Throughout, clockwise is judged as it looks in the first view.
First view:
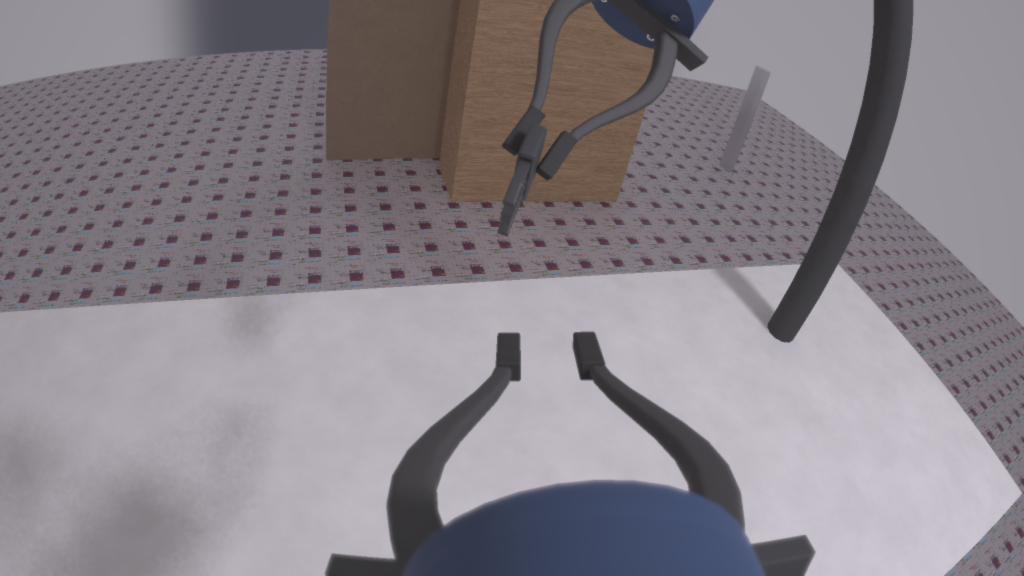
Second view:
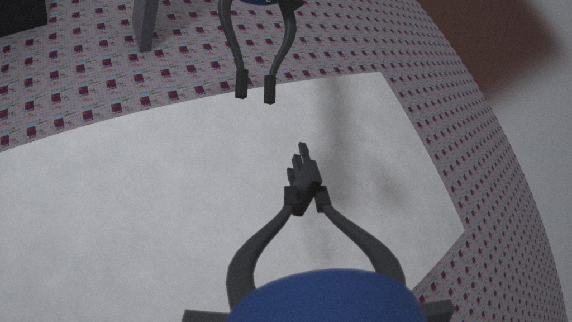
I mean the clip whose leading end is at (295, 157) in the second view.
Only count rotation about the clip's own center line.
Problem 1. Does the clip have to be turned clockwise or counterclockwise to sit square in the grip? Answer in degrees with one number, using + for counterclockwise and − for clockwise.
-20

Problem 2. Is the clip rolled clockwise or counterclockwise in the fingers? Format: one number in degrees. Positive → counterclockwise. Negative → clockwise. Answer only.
20
